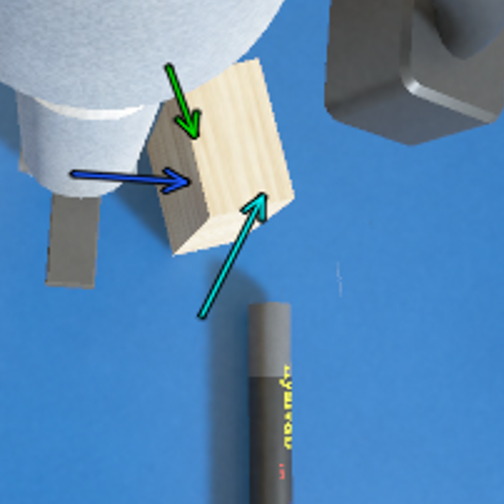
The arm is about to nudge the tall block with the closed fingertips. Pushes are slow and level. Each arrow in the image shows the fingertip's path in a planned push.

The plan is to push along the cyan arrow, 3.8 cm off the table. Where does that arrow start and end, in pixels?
From (201, 316) to (262, 197)

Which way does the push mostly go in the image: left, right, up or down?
up

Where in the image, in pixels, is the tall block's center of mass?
(210, 168)

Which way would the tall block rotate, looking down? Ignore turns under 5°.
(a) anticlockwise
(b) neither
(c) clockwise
a
